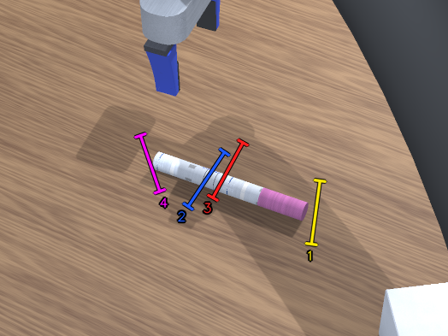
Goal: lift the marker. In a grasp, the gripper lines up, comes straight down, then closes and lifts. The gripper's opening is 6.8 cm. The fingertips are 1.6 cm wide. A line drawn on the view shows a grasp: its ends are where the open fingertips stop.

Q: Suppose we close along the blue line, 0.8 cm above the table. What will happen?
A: It's held firmly, and lifts cleanly.
